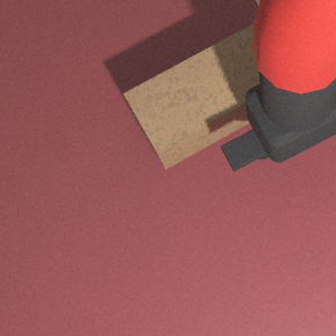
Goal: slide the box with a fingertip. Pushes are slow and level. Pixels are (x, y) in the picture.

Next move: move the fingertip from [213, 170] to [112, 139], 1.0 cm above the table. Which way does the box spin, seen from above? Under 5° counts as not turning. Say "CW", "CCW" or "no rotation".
CW
